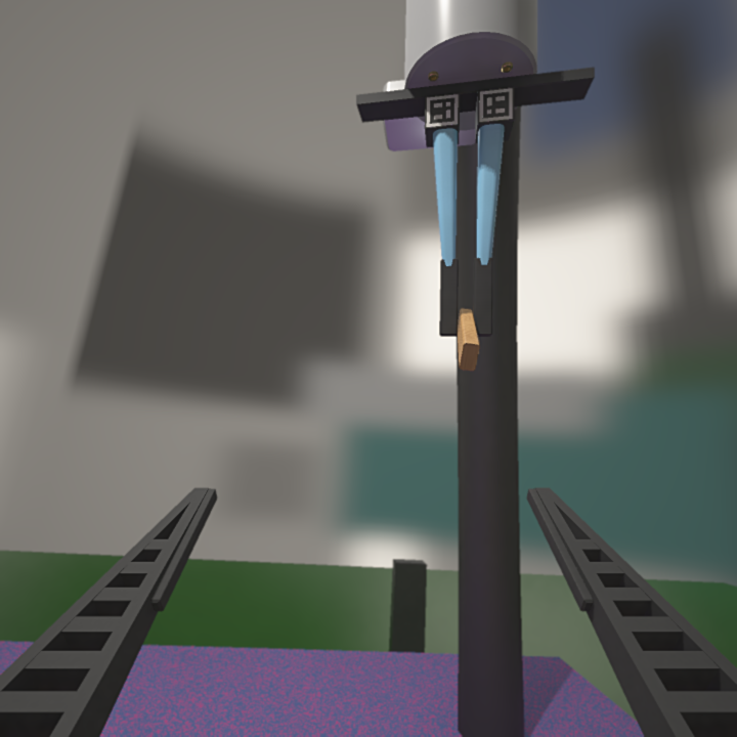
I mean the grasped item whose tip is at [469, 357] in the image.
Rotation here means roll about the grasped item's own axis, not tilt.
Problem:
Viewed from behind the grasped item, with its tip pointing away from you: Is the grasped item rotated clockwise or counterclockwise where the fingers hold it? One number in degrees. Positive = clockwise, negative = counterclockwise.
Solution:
-7.9

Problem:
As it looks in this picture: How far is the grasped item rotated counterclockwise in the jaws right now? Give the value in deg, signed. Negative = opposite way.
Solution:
-7.9

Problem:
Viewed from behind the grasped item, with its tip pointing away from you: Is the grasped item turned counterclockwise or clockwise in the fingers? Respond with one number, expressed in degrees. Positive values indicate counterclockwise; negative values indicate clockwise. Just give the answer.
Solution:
+7.9
